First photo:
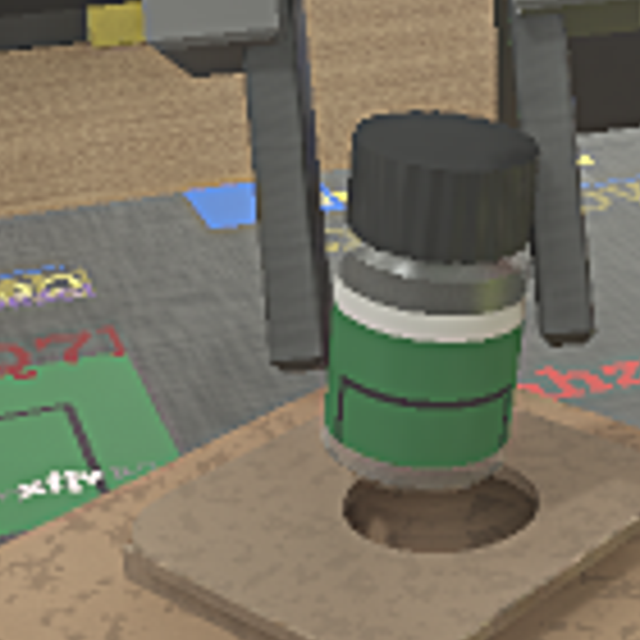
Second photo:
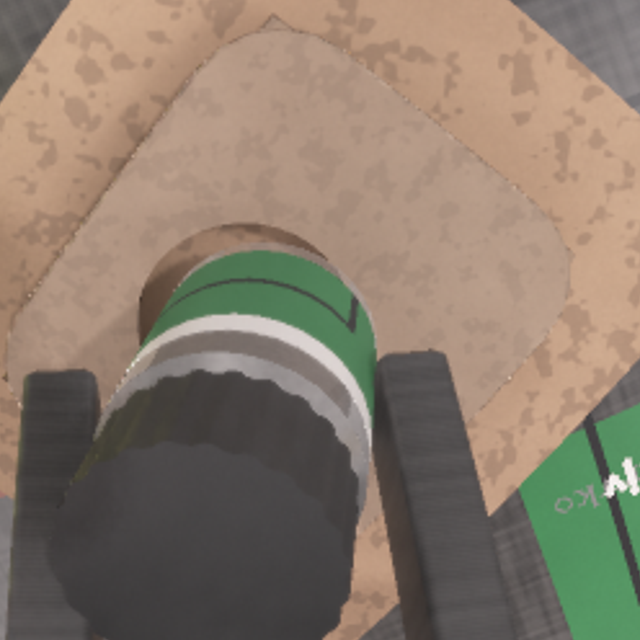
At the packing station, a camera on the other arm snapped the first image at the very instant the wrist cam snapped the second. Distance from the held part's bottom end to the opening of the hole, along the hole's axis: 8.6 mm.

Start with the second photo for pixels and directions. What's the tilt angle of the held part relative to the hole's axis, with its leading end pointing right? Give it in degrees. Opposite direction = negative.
7
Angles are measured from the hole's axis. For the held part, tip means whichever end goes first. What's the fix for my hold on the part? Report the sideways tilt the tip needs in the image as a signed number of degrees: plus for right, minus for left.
-7°
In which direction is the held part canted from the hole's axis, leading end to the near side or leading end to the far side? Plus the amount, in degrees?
0 degrees
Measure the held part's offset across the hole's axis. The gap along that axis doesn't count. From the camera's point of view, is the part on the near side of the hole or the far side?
The near side.
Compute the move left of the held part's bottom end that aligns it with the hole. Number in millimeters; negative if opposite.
3.2
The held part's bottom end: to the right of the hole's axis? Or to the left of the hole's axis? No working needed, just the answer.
Right
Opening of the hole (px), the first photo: (440, 501)
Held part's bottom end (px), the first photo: (413, 454)
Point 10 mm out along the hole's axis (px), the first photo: (438, 437)
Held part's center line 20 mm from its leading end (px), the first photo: (427, 321)
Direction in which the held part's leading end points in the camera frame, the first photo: [-0.11, 0.91, 0.40]
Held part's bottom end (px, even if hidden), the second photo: (270, 337)
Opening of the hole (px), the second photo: (244, 326)
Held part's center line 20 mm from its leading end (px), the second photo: (245, 419)
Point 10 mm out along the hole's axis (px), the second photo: (242, 360)
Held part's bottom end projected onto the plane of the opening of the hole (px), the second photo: (270, 309)
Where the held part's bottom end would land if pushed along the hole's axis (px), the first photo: (416, 509)
